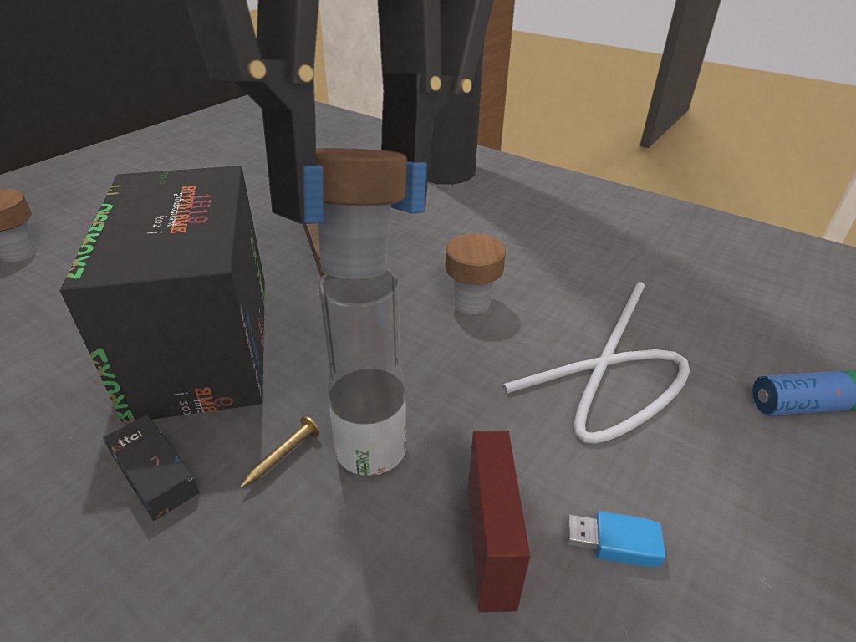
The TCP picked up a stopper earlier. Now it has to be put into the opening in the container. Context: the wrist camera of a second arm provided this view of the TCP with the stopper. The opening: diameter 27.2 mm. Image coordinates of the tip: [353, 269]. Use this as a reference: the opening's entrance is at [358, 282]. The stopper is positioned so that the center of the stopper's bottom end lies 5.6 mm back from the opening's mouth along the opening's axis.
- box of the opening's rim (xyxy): [323, 263, 394, 303]
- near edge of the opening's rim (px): [360, 303]
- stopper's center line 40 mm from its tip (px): [354, 160]
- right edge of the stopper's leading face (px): [385, 269]
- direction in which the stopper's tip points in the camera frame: [-0.05, 0.93, 0.36]
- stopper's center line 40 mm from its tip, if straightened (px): [345, 169]
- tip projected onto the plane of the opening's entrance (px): [354, 281]

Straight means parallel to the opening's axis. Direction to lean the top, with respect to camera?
Toward the camera.

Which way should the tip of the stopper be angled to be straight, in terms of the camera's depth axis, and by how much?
Away from the camera, 17°

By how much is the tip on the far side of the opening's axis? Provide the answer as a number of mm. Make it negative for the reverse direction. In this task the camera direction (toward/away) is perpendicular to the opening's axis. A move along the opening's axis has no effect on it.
1

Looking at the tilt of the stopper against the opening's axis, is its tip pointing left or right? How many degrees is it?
left, 5°

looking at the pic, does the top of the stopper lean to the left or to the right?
right
